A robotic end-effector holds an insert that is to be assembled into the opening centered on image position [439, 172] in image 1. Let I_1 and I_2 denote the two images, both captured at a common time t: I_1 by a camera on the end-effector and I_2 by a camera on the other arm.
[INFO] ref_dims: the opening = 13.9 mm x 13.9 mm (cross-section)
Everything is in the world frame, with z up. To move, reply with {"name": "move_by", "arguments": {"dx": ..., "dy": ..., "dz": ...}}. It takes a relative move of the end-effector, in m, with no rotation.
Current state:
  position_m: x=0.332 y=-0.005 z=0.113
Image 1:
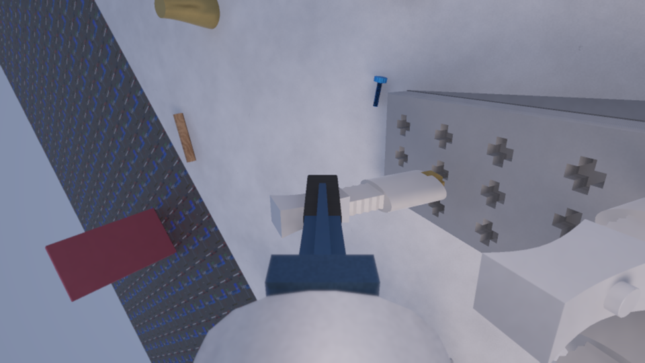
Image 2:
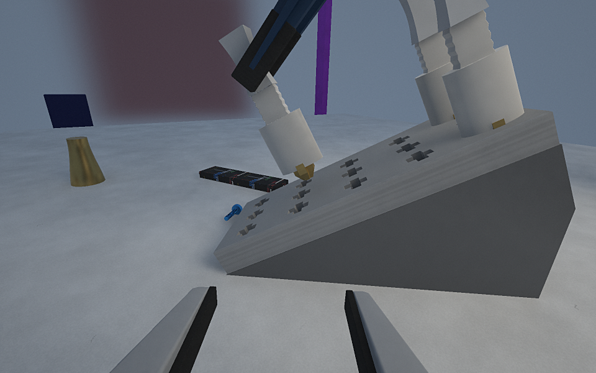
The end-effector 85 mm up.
{"name": "move_by", "arguments": {"dx": 0.000, "dy": 0.000, "dz": 0.085}}
